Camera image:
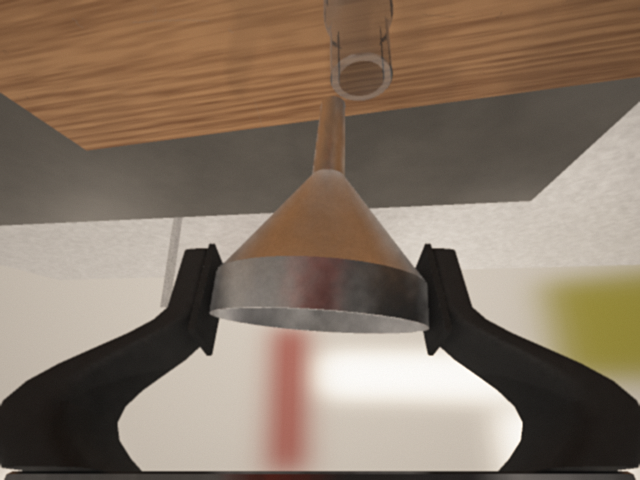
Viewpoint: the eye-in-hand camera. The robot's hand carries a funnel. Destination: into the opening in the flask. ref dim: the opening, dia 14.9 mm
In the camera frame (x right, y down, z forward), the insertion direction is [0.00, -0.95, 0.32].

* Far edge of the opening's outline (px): (361, 95)
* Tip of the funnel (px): (333, 104)
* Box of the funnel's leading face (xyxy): [321, 96, 345, 113]
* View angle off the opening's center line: 46°
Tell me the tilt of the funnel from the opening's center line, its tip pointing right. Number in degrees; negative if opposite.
4
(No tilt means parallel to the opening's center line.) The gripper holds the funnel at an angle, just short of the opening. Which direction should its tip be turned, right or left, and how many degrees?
Left, 4 degrees
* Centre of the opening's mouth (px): (361, 79)
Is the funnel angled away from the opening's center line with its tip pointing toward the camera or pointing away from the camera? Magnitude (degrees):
Away, 1°
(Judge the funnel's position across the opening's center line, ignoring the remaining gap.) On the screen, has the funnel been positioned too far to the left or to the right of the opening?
It has been positioned too far to the left.
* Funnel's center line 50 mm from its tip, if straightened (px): (335, 251)
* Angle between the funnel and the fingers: 19°
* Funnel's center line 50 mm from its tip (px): (323, 251)
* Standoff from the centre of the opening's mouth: 8 mm
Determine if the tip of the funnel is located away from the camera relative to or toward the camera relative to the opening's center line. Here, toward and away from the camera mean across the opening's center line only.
Away
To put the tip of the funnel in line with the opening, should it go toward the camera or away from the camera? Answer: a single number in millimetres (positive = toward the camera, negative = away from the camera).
2
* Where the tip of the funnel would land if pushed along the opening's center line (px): (332, 85)
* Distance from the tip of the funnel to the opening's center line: 10 mm
